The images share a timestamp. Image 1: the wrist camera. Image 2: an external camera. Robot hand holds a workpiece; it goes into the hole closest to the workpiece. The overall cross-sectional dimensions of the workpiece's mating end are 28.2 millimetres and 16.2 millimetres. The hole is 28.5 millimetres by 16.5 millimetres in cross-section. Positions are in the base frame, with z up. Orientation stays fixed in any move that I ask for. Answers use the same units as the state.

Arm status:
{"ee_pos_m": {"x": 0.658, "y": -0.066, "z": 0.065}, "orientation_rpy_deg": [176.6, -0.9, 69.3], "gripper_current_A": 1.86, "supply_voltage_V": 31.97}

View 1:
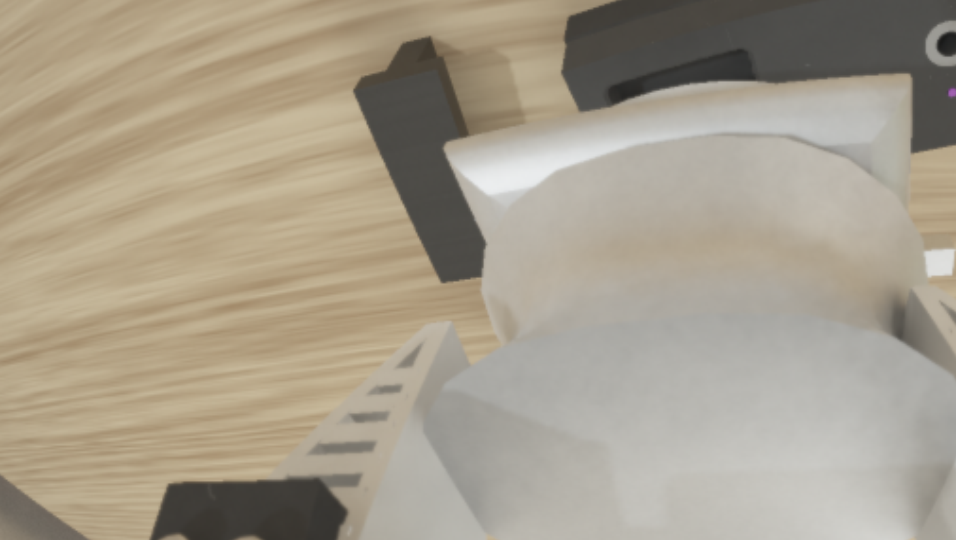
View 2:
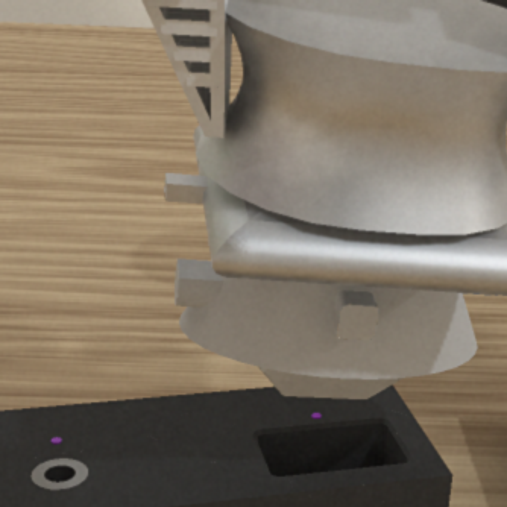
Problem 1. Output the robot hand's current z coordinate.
0.065
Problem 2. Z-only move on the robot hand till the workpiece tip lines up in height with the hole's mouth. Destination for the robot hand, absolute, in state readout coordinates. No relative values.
{"x": 0.658, "y": -0.066, "z": 0.050}
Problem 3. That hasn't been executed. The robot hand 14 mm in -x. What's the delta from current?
{"x": -0.014, "y": 0.000, "z": 0.000}
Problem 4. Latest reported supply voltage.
31.97 V
